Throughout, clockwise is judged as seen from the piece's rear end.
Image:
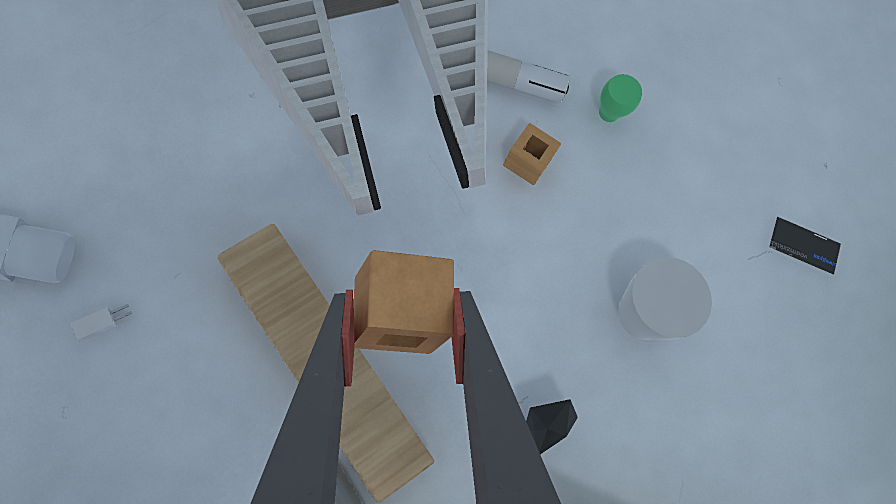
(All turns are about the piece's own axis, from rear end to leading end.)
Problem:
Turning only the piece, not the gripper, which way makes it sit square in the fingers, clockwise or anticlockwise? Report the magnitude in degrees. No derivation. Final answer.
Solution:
15° anticlockwise

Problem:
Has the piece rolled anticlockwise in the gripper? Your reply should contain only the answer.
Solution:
no
